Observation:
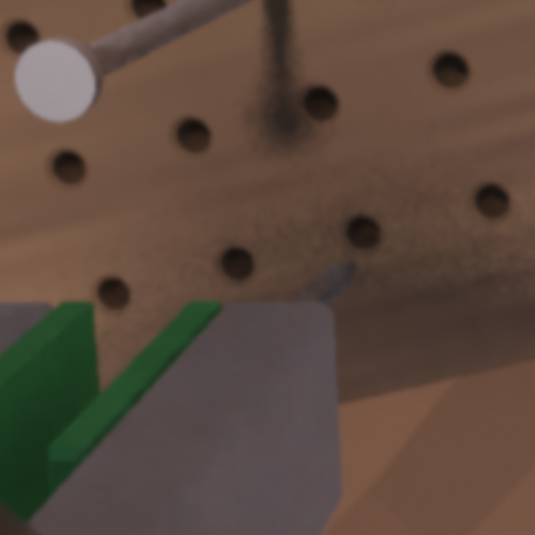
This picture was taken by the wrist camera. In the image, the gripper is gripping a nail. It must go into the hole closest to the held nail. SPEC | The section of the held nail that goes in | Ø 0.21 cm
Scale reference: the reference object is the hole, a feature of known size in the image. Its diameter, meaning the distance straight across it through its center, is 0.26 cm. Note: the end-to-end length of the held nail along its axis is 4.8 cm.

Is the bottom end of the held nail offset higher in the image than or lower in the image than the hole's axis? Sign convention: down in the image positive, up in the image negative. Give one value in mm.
+2
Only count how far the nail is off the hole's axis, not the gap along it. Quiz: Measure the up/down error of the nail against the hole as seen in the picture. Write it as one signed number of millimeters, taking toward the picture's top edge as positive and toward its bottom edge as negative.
-2 mm
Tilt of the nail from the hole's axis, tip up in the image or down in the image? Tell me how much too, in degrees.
Up, 1 degree
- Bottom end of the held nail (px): (353, 263)
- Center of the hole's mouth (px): (361, 234)
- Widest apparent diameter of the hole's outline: 36 px
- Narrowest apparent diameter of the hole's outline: 33 px
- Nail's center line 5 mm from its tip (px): (326, 287)
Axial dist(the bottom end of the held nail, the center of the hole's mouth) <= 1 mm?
Yes
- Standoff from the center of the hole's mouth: 0 mm
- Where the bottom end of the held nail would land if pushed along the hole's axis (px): (354, 262)
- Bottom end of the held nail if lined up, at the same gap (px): (361, 235)
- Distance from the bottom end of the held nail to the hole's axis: 2 mm
